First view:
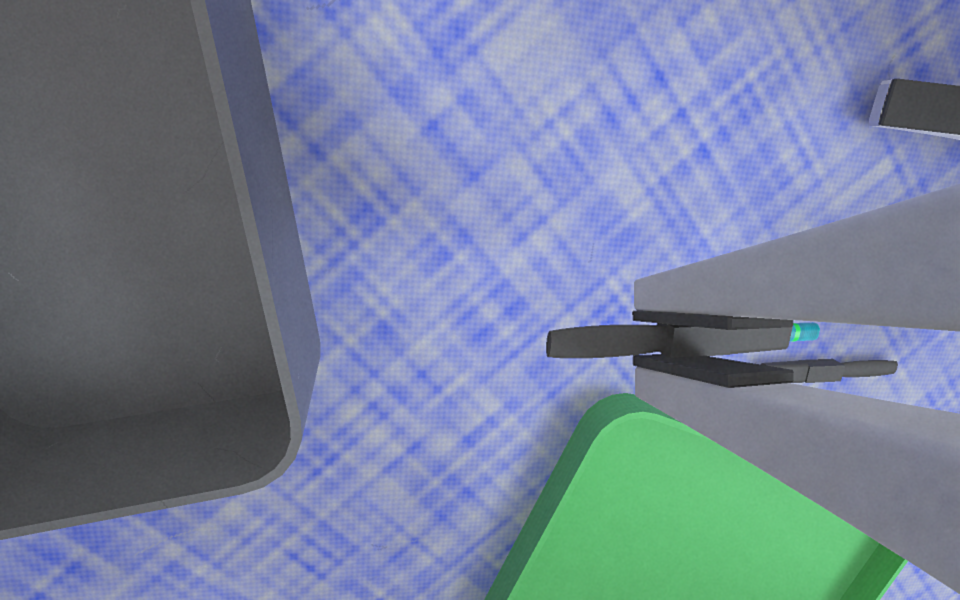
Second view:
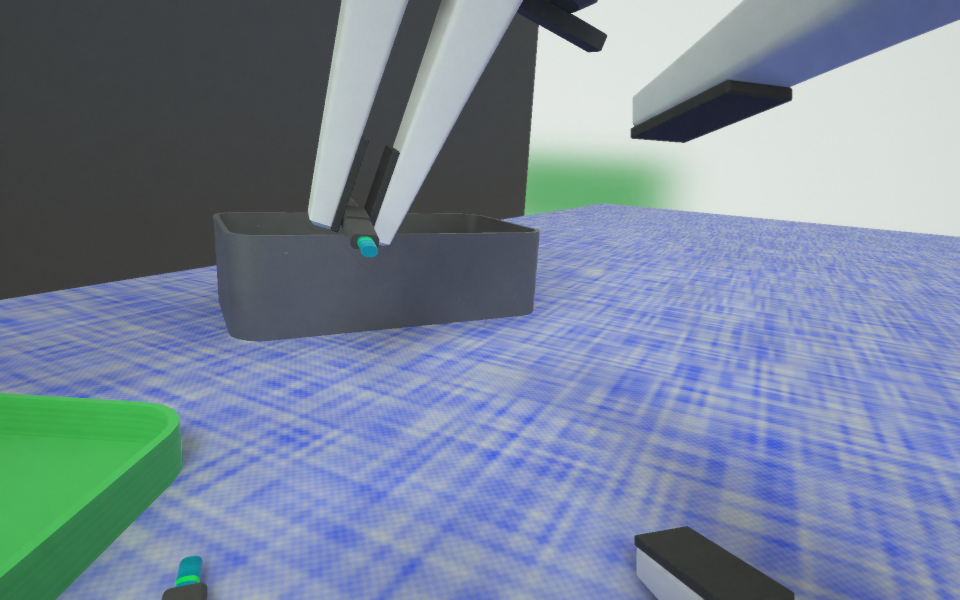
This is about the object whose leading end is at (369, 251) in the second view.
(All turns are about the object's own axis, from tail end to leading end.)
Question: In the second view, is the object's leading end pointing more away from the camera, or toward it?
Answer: Toward
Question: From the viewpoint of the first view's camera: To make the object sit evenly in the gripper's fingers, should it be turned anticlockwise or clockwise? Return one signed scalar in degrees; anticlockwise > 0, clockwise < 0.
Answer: 14
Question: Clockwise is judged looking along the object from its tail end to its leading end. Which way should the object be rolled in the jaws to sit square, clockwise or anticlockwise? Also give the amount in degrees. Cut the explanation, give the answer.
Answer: Anticlockwise, 14 deg
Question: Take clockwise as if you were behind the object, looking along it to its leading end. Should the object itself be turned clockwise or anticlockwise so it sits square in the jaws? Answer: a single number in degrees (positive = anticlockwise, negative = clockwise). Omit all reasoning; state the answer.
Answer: 14
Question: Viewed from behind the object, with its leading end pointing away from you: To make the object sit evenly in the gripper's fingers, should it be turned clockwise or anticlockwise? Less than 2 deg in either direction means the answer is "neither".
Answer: Anticlockwise
